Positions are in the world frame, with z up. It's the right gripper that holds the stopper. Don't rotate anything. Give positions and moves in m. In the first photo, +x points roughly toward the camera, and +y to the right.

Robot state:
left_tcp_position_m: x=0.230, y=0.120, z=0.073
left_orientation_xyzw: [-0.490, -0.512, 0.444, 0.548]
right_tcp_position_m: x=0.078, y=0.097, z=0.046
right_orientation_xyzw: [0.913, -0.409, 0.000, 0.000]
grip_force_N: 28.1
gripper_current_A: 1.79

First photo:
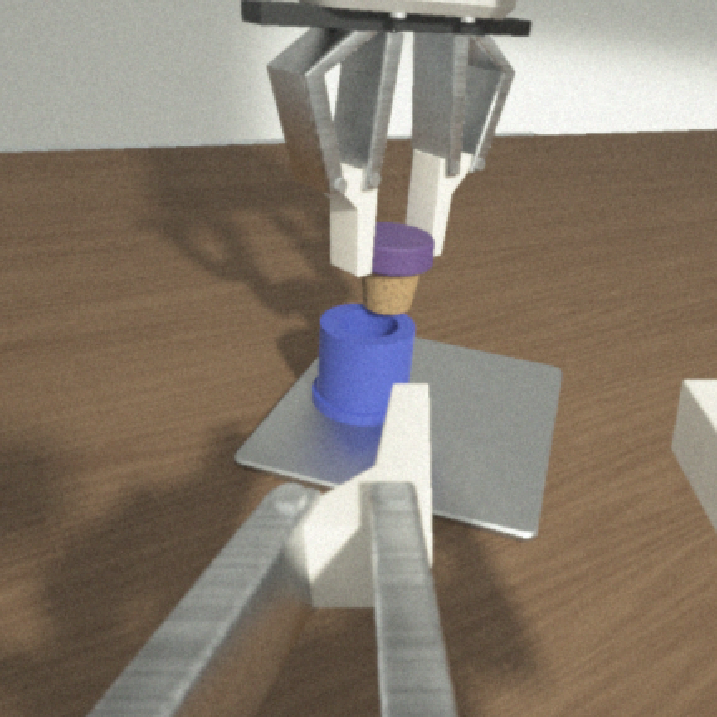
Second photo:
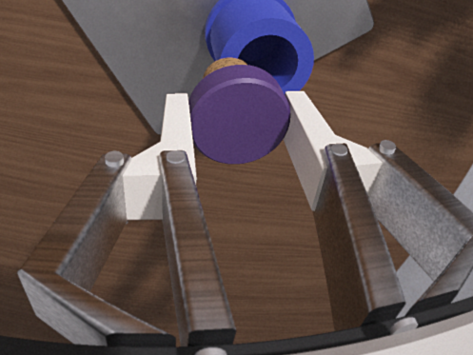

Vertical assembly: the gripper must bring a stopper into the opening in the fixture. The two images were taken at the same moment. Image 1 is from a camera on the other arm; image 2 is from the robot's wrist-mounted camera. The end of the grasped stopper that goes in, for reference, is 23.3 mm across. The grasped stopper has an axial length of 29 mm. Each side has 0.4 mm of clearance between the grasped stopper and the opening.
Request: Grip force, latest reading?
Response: 28.1 N
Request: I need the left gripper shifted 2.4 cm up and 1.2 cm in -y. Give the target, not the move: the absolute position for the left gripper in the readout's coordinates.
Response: x=0.230, y=0.108, z=0.097
